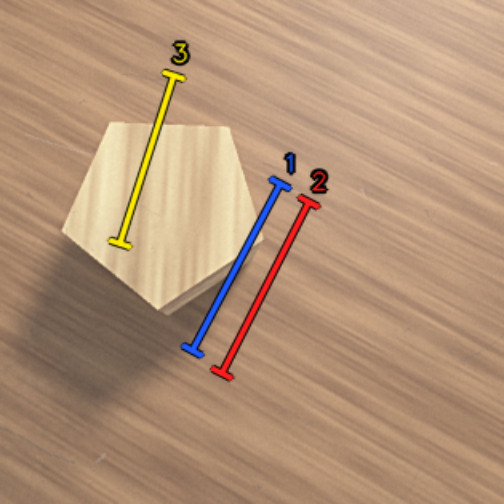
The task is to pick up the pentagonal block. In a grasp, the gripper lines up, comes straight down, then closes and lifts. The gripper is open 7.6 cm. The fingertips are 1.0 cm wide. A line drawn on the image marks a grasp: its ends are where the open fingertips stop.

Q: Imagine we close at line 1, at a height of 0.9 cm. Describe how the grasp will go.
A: It slips out as the fingers close.
